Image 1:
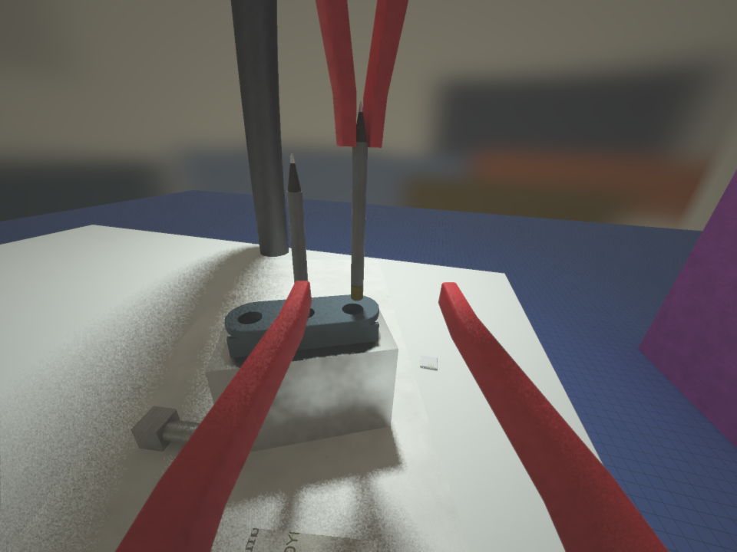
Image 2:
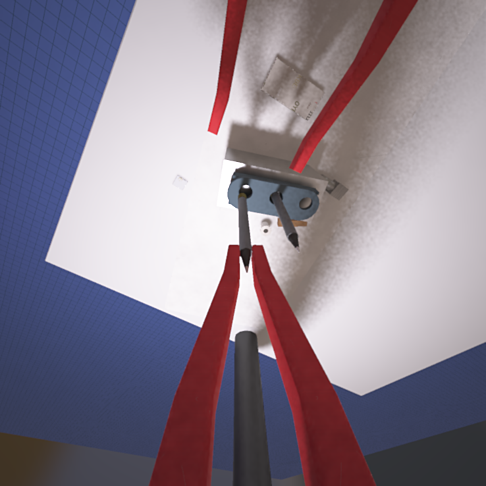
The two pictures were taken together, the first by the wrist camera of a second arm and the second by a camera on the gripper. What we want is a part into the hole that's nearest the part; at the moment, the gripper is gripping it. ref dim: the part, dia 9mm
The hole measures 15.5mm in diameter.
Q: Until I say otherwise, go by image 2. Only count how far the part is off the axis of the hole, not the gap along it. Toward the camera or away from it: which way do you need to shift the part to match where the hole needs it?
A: Toward

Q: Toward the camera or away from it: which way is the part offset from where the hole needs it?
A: Away

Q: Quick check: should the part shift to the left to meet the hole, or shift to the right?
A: It should shift to the right.

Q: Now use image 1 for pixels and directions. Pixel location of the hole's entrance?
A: (352, 308)

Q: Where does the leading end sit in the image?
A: (356, 298)

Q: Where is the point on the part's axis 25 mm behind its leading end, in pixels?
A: (357, 267)

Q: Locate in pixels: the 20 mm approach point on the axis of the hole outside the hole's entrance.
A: (353, 284)

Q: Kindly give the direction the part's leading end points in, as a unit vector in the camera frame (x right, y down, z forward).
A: [-0.04, 0.91, 0.42]

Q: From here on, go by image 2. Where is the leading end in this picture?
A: (242, 196)

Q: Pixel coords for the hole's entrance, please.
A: (245, 192)

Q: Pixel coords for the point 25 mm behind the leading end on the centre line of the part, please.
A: (242, 206)

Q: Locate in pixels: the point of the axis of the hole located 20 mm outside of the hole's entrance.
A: (246, 199)

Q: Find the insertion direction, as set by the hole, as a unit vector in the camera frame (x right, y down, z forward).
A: [-0.02, -0.54, 0.84]

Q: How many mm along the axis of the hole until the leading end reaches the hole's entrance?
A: 6 mm

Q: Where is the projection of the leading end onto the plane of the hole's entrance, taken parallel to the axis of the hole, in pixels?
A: (241, 194)

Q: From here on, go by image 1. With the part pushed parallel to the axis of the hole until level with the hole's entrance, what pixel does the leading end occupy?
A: (356, 306)
